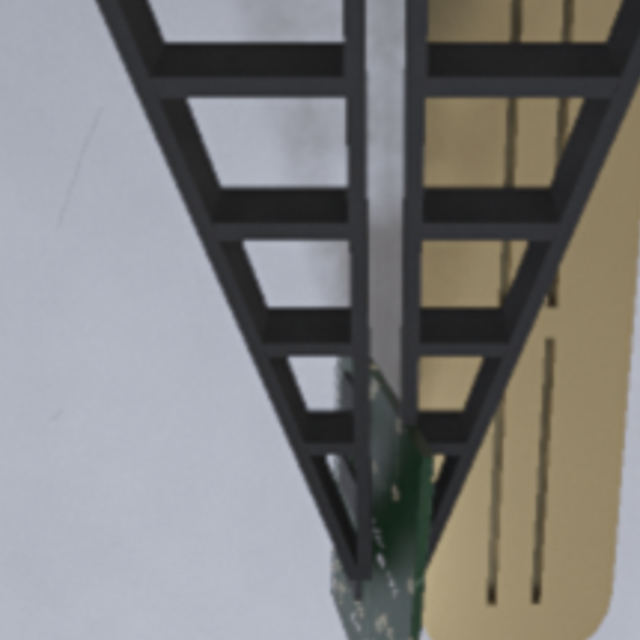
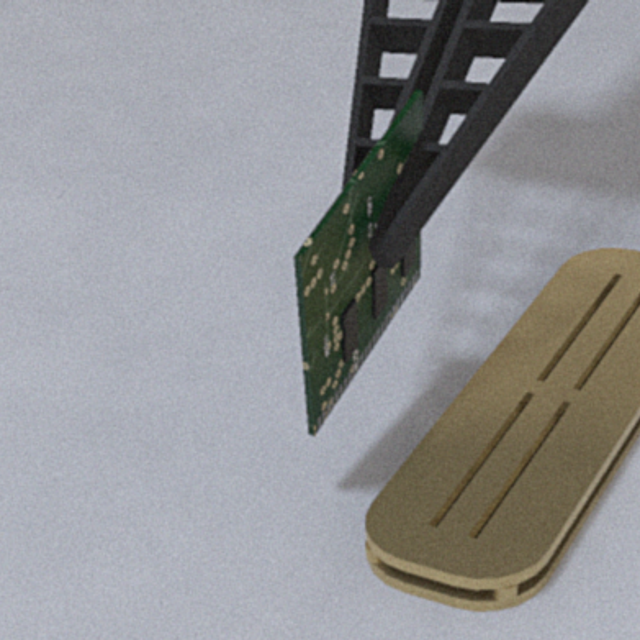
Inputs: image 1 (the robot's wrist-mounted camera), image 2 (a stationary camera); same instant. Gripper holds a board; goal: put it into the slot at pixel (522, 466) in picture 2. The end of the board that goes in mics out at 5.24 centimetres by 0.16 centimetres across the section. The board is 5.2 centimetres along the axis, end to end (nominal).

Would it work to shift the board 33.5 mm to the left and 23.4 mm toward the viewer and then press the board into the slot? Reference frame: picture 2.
No. That move goes the wrong way. Tilt the board's back end 2° to the left and 15° away from the viewer, pivoting on its leading end. Shift the board 33.5 mm to the right and 23.4 mm toward the viewer. Then slide it straight in.
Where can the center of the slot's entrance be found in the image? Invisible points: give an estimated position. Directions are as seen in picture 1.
[542, 475]
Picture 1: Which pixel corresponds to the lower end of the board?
[337, 463]
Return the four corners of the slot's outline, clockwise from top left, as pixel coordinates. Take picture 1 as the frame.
[544, 338], [555, 338], [540, 603], [530, 603]
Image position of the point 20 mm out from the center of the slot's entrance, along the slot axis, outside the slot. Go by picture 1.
[570, 504]
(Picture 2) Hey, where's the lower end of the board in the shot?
[366, 353]
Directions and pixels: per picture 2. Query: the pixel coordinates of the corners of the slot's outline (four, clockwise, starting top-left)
[563, 401], [571, 403], [477, 538], [467, 535]
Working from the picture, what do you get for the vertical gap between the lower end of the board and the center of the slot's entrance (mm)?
14.4
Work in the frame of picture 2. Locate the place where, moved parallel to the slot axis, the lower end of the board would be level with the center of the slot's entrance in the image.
[370, 407]
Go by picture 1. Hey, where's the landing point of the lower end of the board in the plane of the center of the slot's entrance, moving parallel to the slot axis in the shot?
[332, 445]
